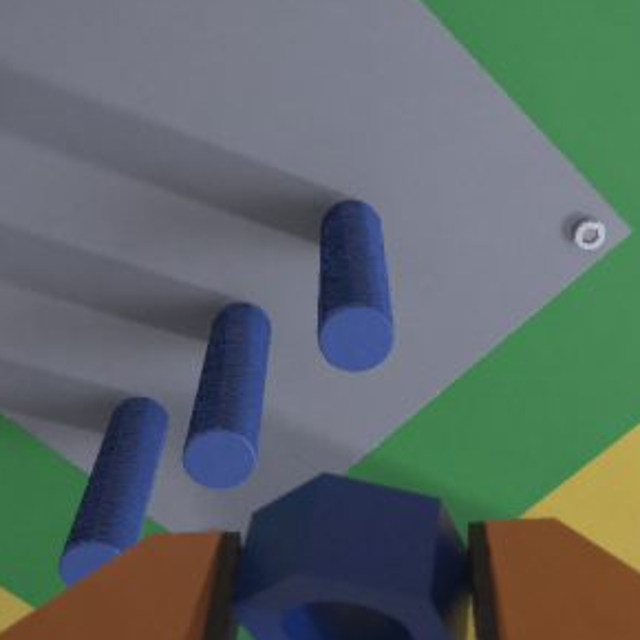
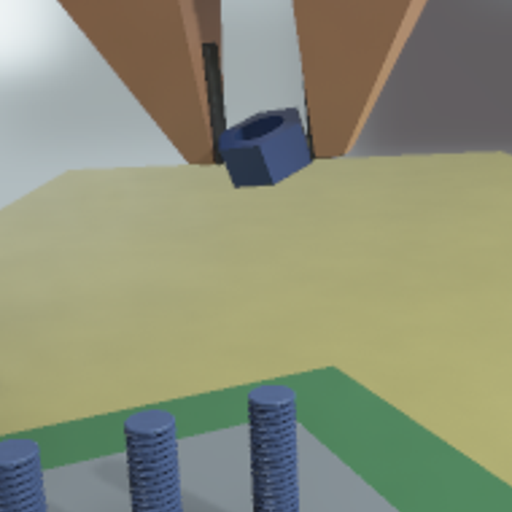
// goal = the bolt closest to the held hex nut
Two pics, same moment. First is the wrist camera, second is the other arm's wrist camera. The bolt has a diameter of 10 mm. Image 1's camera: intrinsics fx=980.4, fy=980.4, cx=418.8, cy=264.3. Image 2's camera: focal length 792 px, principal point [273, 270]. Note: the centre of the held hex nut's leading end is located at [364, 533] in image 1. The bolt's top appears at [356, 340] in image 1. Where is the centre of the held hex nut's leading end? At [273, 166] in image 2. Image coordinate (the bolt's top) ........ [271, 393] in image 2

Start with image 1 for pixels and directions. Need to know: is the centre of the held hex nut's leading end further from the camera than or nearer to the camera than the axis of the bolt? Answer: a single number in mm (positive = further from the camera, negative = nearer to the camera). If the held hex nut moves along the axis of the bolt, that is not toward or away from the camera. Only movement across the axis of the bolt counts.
-7.1
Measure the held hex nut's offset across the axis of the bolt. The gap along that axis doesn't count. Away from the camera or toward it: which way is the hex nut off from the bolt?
toward
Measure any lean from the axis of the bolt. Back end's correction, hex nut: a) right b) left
a
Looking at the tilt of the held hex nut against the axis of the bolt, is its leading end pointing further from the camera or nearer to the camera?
Nearer
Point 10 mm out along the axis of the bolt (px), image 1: [358, 381]
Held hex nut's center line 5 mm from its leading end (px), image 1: [354, 590]
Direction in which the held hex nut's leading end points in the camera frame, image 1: [0.12, -0.70, 0.71]
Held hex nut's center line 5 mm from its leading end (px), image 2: [264, 144]
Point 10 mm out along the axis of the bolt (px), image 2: [269, 347]
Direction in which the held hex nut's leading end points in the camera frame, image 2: [0.33, 0.82, 0.48]
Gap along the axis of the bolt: 45.1 mm
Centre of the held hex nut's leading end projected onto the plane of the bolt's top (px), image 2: [281, 380]
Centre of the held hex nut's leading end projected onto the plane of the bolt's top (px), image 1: [353, 290]
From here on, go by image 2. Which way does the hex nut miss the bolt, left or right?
right
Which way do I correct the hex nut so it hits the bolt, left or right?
left
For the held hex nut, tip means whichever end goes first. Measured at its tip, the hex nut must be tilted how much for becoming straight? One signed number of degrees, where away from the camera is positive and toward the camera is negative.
-15°
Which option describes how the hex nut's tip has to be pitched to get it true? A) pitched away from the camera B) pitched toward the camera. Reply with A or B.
B
